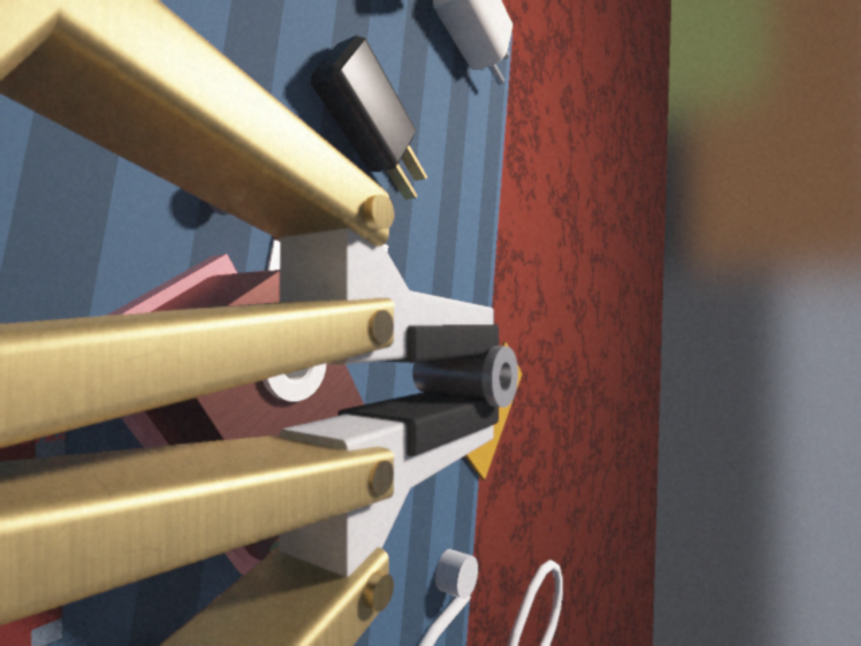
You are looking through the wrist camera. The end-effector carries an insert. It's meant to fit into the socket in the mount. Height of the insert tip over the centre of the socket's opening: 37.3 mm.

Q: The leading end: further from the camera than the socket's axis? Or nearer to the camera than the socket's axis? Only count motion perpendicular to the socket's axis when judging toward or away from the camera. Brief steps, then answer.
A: Leading end at x=424, y=371, socket at x=298, y=362
Gap along the axis ≈ 37.3 mm
Pushed straight in, it lands at x=304, y=362
Its miss has a component of 6.7 px further from the camera
Scale that way ≈ 3.08 px/mm
Offset = 6.7 / 3.08 = 2.2 mm
=> further

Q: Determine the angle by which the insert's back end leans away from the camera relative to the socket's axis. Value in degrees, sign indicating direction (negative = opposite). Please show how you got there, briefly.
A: If it were straight, the insert would be seen about 55° from end-on
It's seen about 56° from end-on
Its back end leans 56 - 55 = 1° further from the camera, so its leading end points nearer to the camera
=> +1

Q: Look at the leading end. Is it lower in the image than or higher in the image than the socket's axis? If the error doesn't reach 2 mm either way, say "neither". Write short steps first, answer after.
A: Leading end at x=424, y=371, socket at x=298, y=362
Gap along the axis ≈ 37.3 mm
Pushed straight in, it lands at x=304, y=362
Its miss has a component of 0.5 px toward the top of the picture
Scale that way ≈ 3.97 px/mm
Offset = 0.5 / 3.97 = 0.1 mm
=> neither
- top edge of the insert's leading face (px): x=425, y=351
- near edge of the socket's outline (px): x=283, y=361
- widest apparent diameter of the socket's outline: 36 px
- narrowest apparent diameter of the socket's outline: 28 px
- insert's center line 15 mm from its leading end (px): x=487, y=375
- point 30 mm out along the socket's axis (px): x=390, y=369
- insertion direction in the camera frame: [-0.82, 0.00, 0.57]
